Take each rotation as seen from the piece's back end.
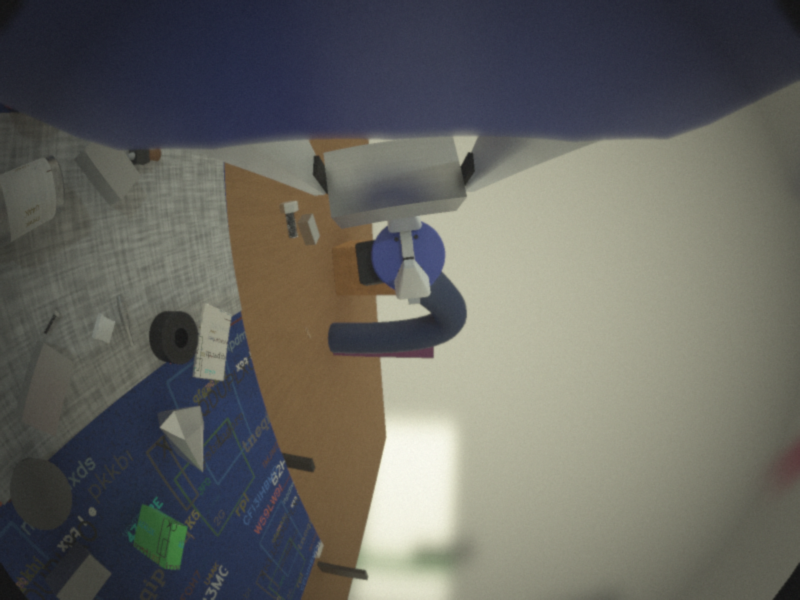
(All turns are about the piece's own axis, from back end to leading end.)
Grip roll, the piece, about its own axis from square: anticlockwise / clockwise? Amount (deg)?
8° anticlockwise
